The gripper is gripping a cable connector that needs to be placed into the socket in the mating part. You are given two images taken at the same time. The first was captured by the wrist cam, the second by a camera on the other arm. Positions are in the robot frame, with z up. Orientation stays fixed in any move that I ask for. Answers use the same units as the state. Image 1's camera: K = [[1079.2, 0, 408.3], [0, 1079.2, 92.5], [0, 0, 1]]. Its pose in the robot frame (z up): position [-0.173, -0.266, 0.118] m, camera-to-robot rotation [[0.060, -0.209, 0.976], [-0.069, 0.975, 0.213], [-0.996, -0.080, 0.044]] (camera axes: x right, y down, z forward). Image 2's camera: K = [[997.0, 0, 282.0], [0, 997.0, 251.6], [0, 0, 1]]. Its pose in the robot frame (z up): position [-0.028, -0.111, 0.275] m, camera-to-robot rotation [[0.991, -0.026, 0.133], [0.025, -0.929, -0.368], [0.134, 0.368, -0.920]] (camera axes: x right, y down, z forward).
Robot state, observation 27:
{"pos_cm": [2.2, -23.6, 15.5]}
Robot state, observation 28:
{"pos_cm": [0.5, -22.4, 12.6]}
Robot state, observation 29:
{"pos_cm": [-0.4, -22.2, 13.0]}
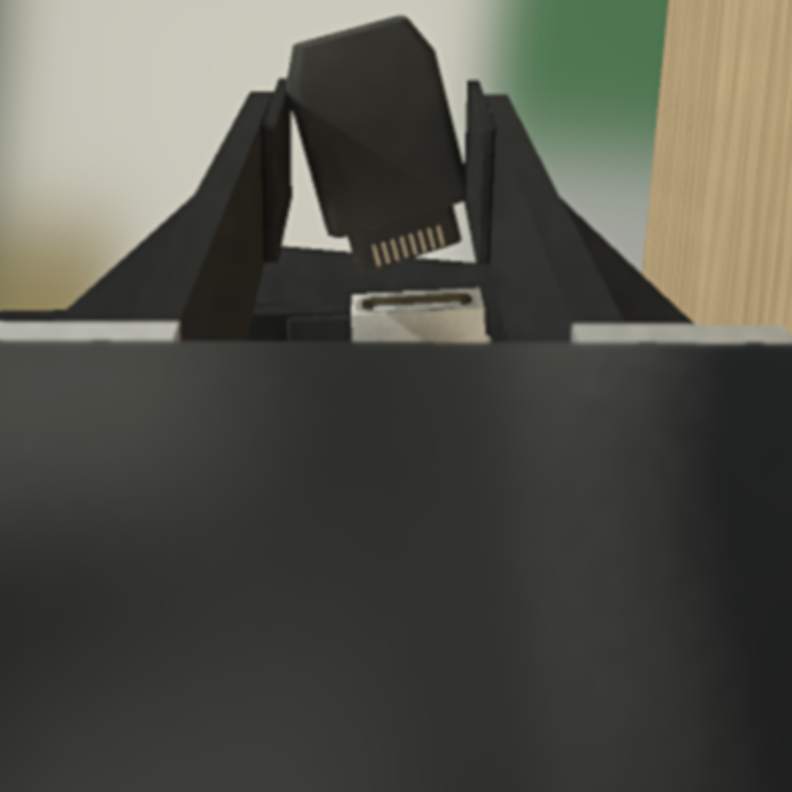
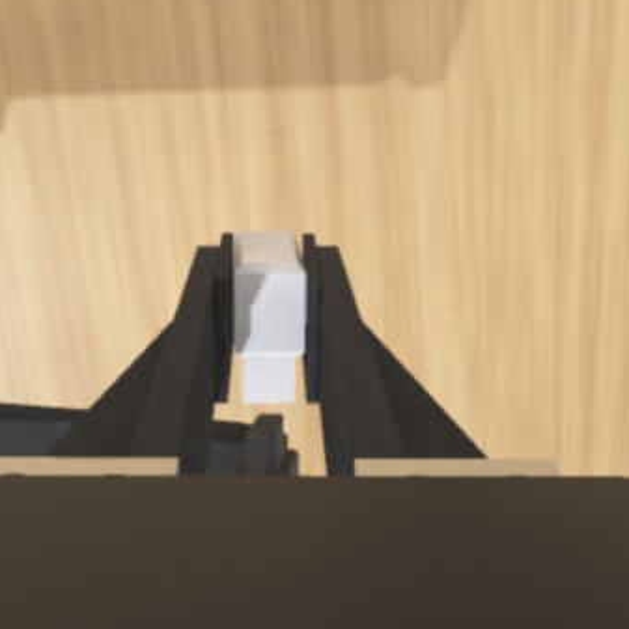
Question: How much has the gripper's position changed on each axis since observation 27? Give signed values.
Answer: [-2.6, 1.4, -2.5]
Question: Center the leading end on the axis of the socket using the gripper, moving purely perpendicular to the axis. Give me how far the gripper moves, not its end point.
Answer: [0.0, 0.0, -0.1]
